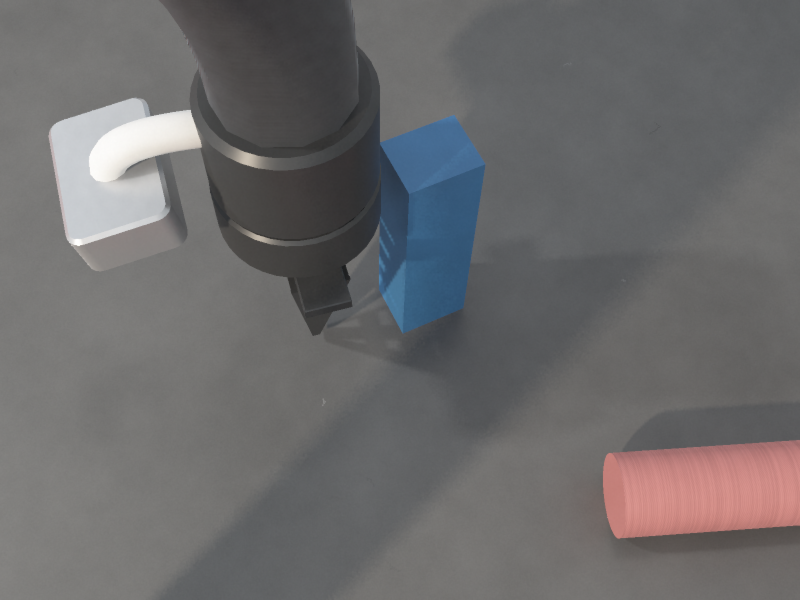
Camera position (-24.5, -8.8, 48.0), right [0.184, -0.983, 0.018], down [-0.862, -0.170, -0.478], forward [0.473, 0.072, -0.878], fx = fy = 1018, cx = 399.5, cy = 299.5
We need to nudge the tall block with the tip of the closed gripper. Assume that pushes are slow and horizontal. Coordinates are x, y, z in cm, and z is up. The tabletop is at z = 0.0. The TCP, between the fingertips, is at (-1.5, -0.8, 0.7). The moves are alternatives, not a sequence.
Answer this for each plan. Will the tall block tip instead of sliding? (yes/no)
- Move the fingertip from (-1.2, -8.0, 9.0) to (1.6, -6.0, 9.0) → yes
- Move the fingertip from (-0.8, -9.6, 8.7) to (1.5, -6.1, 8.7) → yes
